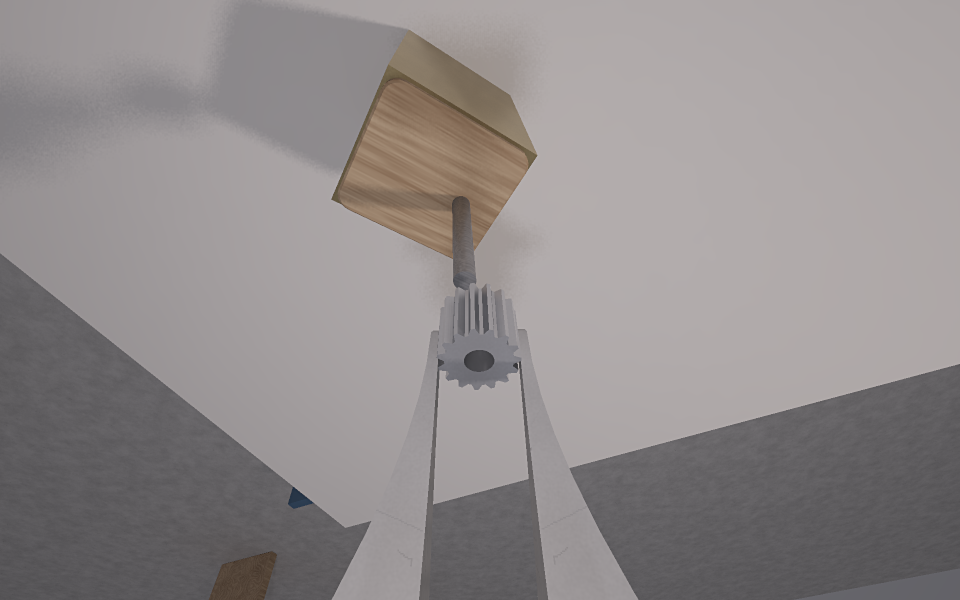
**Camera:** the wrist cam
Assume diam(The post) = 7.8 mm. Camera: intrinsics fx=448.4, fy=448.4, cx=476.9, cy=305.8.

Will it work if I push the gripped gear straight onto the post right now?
Not yet. Move the gripped gear 3.5 mm left and 1.4 mm to the near side. Then guide it straight on.
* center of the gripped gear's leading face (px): [477, 313]
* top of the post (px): [464, 281]
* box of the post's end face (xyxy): [453, 271, 476, 290]
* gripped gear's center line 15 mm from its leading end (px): [478, 346]
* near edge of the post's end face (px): [464, 271]
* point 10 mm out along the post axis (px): [465, 298]
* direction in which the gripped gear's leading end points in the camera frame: [-0.02, -0.61, 0.79]
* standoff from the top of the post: 16.0 mm
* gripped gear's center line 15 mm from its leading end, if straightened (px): [480, 346]
